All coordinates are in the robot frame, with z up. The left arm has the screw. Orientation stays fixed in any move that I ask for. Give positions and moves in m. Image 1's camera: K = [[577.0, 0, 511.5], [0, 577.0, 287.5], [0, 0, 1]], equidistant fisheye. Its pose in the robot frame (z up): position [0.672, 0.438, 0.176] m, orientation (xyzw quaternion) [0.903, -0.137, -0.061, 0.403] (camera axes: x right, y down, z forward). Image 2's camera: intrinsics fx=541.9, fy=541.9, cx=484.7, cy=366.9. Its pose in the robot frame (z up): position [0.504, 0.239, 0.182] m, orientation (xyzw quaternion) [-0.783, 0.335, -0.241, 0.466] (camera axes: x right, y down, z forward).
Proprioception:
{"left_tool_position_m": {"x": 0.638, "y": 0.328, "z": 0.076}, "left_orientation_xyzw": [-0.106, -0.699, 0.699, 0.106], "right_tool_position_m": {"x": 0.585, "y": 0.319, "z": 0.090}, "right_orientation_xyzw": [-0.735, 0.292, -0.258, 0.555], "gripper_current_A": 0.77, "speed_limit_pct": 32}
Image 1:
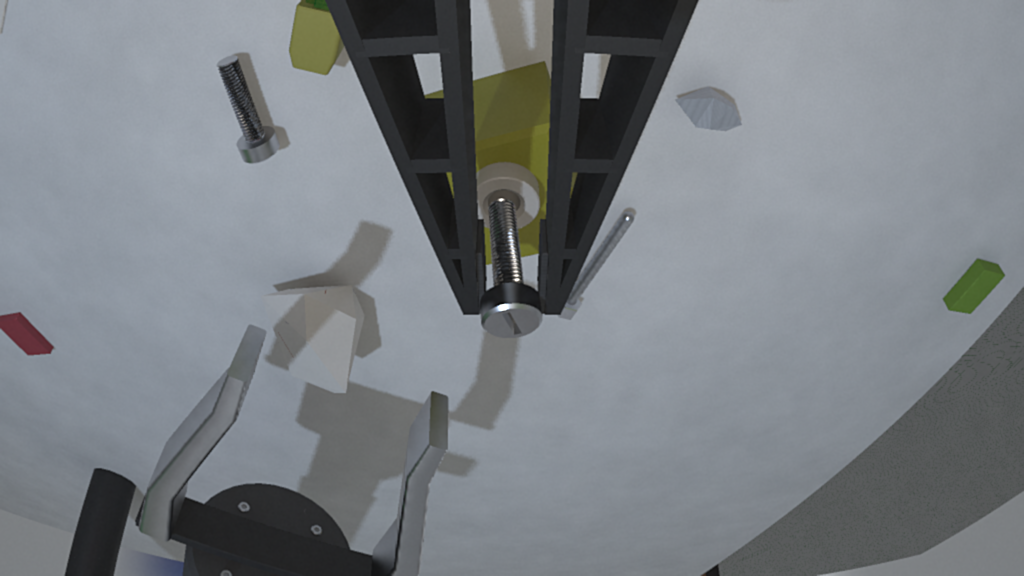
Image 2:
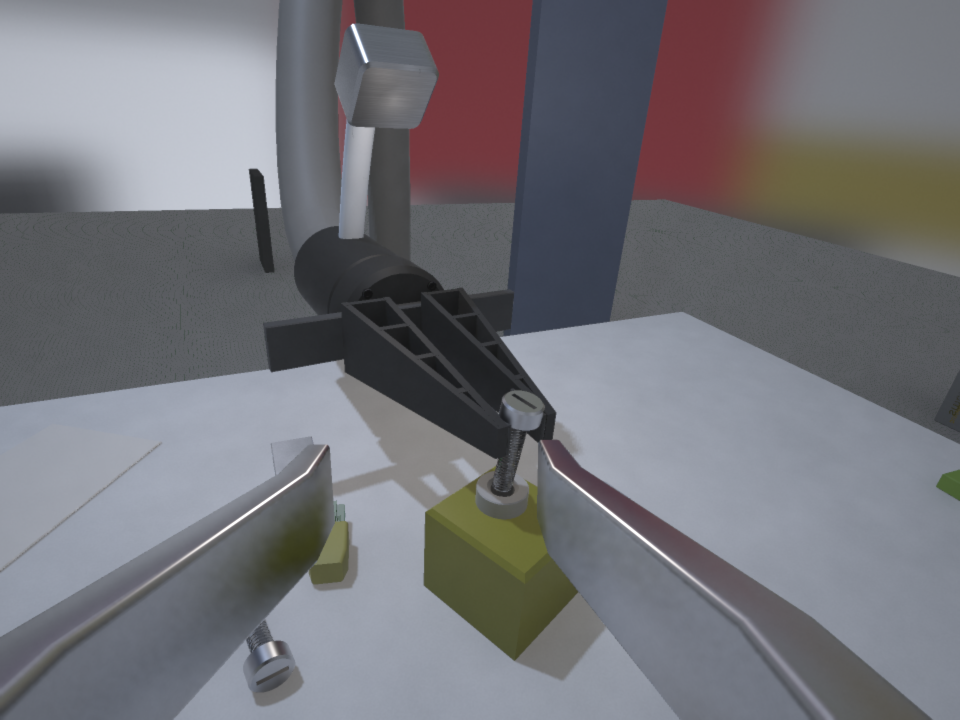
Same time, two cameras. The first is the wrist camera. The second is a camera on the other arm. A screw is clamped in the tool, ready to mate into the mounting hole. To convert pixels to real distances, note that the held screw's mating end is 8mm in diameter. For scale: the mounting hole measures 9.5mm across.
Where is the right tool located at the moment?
{"x": 0.585, "y": 0.319, "z": 0.090}
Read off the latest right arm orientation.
[-0.735, 0.292, -0.258, 0.555]
